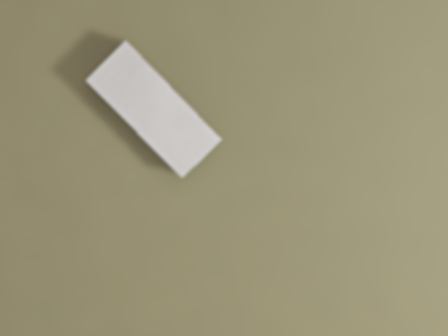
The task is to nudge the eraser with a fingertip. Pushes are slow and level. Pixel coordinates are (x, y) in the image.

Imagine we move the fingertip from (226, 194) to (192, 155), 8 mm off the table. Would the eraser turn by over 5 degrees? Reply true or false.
false
